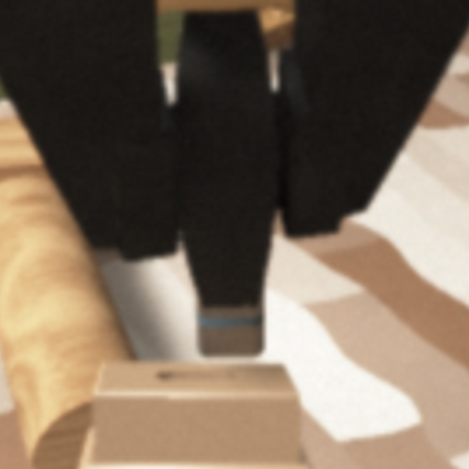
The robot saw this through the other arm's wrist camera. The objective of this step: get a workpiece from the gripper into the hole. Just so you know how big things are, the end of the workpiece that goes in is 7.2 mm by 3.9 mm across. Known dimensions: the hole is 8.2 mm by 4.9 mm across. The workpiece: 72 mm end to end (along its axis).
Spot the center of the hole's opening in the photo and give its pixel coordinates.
[195, 375]

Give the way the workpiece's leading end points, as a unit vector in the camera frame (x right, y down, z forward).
[0.04, 0.85, 0.53]

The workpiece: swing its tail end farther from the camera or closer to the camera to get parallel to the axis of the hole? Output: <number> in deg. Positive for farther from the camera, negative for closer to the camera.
24

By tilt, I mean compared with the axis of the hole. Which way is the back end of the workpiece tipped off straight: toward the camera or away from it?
The back end is tipped toward the camera.

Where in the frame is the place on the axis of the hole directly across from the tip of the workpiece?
[195, 348]

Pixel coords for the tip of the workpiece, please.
[231, 349]

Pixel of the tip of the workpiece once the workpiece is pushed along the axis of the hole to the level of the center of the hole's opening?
[231, 376]

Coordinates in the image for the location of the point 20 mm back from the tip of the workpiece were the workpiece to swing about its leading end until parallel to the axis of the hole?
[233, 156]

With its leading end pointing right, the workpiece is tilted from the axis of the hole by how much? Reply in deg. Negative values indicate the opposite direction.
2

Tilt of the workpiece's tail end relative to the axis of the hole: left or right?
left

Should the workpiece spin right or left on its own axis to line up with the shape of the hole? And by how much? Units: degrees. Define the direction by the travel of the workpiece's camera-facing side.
4° right

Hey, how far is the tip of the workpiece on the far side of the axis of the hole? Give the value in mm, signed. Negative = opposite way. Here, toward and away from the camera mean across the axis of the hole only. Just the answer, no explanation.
0
